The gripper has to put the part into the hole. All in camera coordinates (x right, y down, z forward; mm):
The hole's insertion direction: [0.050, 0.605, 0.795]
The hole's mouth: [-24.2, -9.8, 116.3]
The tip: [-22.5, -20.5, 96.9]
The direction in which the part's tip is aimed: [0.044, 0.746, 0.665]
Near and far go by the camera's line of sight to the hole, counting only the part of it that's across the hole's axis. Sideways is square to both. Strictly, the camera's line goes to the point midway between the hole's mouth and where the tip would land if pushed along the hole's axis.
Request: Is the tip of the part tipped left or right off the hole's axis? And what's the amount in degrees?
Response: Left, 4°
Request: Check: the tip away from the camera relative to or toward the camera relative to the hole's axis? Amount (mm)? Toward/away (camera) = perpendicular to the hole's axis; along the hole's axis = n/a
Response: Toward, 4 mm
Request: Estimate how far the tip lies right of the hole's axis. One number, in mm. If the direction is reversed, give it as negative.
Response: 2
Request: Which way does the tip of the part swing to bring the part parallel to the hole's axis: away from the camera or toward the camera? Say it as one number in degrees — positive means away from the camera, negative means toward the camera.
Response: 10
